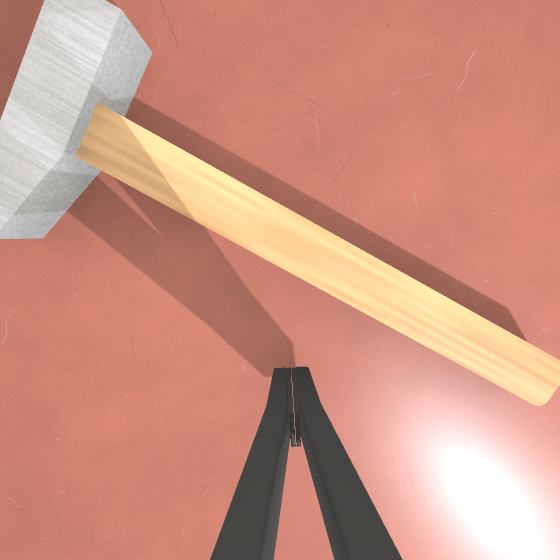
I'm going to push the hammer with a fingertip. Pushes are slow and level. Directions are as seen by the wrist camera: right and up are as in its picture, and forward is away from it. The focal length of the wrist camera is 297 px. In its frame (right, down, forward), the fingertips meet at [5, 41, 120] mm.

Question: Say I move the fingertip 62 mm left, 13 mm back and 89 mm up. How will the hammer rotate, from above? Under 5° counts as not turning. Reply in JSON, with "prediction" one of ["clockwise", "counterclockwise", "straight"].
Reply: {"prediction": "counterclockwise"}

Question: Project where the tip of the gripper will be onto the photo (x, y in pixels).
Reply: [119, 146]

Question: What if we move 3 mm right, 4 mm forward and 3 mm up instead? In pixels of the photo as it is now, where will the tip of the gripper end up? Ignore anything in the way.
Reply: [298, 371]

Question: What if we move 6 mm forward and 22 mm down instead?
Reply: [291, 429]

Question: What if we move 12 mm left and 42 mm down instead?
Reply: [263, 485]

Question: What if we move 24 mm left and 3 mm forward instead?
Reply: [235, 379]
